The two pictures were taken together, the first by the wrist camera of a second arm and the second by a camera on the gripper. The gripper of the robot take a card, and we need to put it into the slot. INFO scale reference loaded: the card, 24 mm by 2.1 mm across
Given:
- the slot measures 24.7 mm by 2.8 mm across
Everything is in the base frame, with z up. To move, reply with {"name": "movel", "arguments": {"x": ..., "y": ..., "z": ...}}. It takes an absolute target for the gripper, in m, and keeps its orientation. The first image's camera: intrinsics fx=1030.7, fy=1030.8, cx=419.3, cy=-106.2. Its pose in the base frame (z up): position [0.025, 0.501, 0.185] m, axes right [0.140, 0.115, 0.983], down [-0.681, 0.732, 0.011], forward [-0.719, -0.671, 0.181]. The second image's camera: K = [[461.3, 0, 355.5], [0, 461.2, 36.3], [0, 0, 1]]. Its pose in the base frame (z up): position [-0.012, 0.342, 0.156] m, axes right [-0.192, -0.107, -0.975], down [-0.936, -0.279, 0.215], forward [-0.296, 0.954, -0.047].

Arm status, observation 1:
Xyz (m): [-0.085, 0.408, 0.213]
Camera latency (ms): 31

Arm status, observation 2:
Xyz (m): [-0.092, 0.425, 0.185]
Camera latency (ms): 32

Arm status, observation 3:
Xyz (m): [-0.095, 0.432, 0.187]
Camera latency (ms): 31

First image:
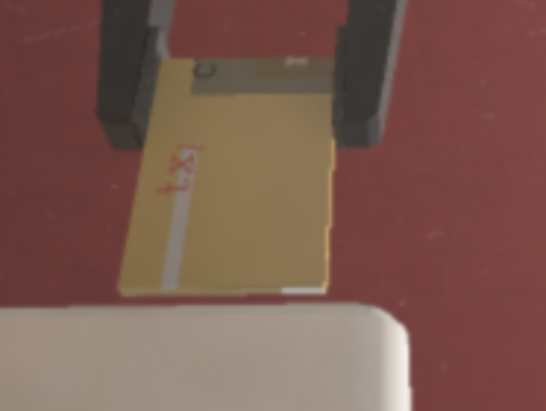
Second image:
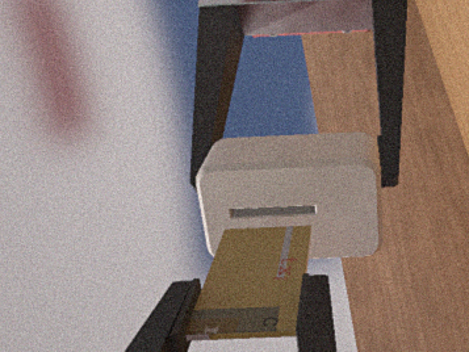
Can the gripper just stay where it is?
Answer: {"name": "movel", "arguments": {"x": -0.095, "y": 0.432, "z": 0.187}}

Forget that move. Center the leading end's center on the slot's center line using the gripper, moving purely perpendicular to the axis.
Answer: {"name": "movel", "arguments": {"x": -0.095, "y": 0.432, "z": 0.187}}

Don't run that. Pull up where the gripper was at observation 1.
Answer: [-0.085, 0.408, 0.213]
